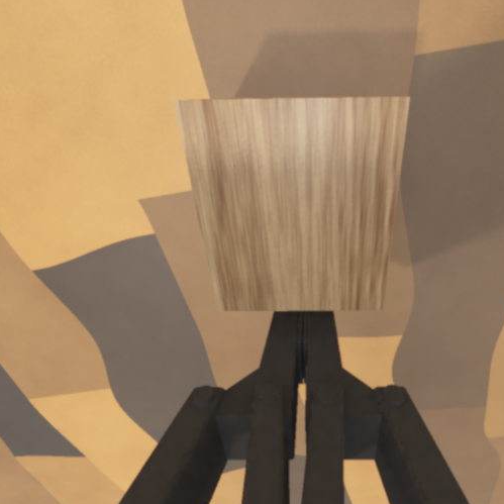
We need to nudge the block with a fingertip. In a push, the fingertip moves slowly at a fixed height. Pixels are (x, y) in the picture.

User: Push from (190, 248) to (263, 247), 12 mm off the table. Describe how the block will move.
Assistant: It slides, and turns counterclockwise by about 25° (seen from above).
